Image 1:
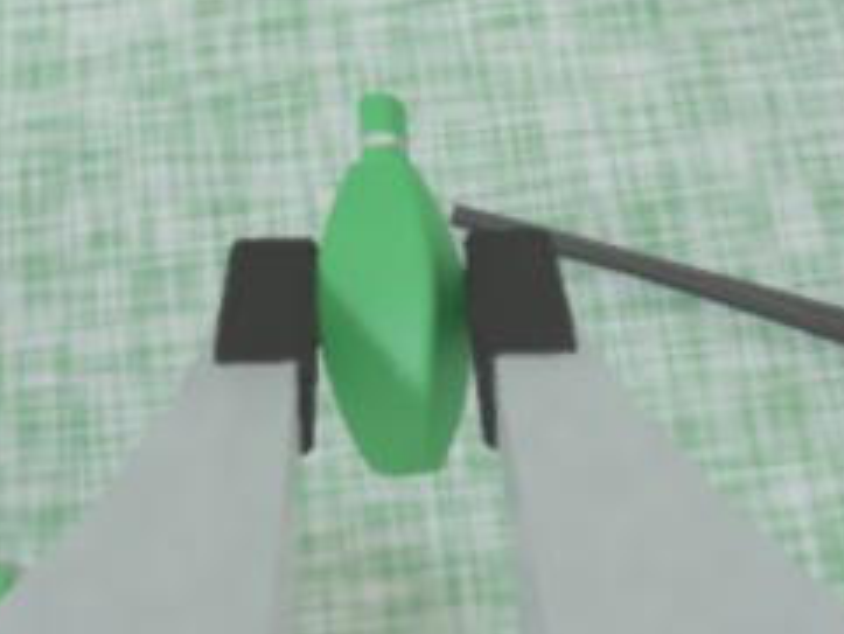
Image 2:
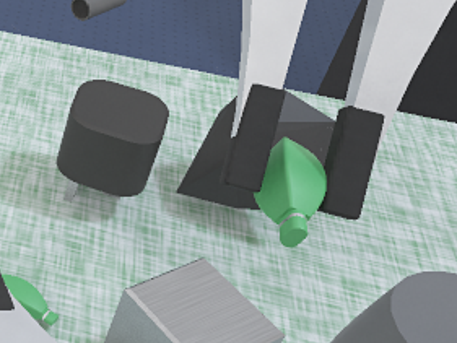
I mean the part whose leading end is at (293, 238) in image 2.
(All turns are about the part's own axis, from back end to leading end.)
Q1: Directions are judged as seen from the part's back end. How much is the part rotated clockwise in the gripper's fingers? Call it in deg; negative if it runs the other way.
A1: -18
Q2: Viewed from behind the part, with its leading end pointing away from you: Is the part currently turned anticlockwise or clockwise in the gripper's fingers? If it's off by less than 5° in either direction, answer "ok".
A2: anticlockwise
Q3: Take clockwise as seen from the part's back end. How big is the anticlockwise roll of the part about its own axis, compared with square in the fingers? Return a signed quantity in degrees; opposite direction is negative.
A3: 18
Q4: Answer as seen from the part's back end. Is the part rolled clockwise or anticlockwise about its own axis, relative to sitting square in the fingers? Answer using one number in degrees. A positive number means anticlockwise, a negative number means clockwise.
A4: 18
